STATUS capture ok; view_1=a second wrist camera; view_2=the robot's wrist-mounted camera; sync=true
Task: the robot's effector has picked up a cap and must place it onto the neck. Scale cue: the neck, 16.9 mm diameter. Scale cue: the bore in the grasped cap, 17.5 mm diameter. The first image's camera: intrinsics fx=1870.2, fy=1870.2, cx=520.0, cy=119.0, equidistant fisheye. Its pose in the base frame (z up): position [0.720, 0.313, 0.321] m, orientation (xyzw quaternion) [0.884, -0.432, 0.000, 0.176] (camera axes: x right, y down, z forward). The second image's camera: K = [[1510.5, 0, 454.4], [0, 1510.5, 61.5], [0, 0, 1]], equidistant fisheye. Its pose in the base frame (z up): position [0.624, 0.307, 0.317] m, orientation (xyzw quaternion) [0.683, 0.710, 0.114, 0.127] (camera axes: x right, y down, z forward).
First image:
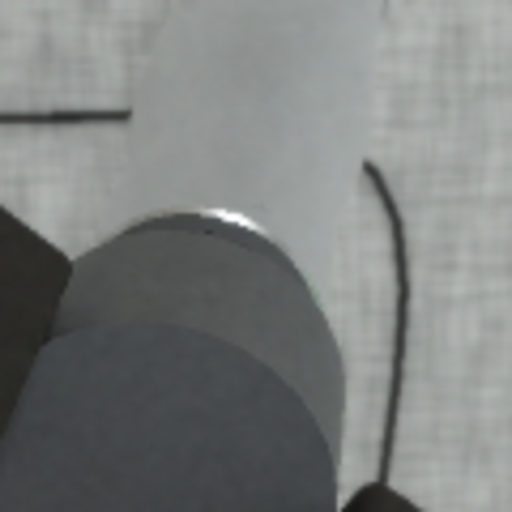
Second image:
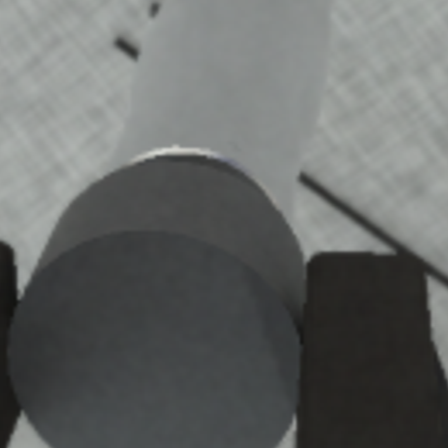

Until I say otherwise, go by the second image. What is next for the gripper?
It's lined up and straight, so slide it straight on.
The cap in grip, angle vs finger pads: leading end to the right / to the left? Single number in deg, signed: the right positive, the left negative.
0
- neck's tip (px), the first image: (194, 330)
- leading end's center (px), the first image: (179, 383)
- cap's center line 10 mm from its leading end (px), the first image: (158, 461)
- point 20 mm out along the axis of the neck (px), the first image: (155, 481)
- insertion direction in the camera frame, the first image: [-0.05, -0.31, 0.95]
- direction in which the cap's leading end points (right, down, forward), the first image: [-0.05, -0.31, 0.95]
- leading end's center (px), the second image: (175, 285)
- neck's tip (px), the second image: (185, 247)
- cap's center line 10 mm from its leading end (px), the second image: (160, 345)
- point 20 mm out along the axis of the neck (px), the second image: (155, 363)
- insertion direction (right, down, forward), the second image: [-0.06, -0.28, 0.96]
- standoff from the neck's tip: 0.008 m
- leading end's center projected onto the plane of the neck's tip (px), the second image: (185, 246)
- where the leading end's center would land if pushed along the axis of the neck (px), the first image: (193, 332)
